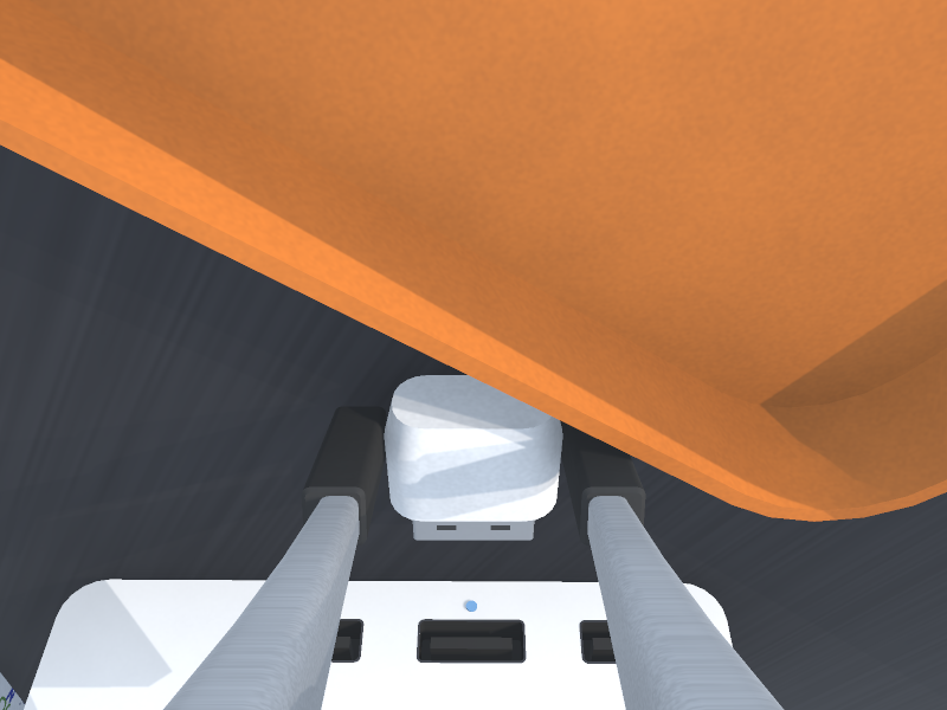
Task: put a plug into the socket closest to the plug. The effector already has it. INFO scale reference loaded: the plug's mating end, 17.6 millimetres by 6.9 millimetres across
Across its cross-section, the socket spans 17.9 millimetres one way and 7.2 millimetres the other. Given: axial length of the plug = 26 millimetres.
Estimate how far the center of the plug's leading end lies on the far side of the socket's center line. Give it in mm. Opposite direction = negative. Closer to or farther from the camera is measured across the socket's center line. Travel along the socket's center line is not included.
4.1

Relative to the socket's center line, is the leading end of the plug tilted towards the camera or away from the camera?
Towards

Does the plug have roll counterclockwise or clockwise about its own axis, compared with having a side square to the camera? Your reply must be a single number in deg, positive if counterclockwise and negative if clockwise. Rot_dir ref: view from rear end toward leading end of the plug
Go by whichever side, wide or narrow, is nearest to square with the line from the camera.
0

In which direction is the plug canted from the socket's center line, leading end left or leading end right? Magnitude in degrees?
0°

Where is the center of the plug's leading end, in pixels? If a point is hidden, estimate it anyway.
(473, 522)

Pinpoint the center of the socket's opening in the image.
(471, 640)

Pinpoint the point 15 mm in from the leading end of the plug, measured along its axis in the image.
(473, 455)

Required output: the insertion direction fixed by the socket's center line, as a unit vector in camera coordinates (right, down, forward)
[0.00, 0.69, 0.73]

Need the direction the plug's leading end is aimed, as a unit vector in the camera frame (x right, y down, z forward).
[0.00, 0.74, 0.67]

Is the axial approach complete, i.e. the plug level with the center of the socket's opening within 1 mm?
No

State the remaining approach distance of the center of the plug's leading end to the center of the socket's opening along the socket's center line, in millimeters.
30.8 mm

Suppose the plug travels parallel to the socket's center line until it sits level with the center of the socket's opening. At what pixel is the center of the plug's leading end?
(473, 619)
